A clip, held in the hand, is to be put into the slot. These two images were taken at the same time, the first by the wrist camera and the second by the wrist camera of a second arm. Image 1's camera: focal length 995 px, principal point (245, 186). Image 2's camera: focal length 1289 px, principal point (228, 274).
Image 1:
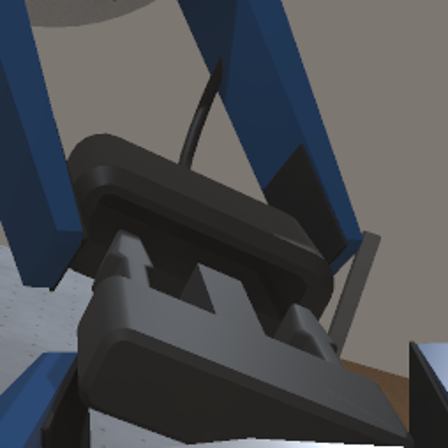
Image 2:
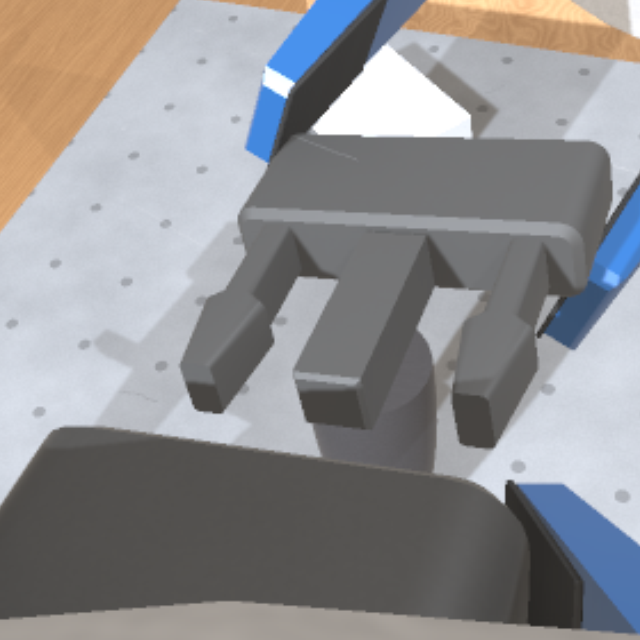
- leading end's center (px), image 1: (208, 291)
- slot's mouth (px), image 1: (199, 259)
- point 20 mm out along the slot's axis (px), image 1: (216, 307)
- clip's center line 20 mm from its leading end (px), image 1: (228, 348)
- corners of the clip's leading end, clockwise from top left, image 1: (119, 228), (312, 311), (291, 350), (98, 270)
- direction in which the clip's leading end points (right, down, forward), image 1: [-0.17, -0.27, 0.95]
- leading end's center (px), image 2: (330, 404)
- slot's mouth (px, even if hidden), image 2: (285, 493)
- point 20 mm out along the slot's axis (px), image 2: (354, 349)
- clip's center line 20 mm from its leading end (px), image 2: (390, 277)
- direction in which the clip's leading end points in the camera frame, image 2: [-0.38, 0.63, -0.68]
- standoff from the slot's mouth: 12 mm
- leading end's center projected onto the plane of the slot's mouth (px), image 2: (286, 497)
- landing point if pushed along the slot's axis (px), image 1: (197, 262)
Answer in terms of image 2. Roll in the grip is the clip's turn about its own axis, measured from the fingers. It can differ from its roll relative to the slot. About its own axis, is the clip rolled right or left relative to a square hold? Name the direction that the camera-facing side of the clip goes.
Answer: left
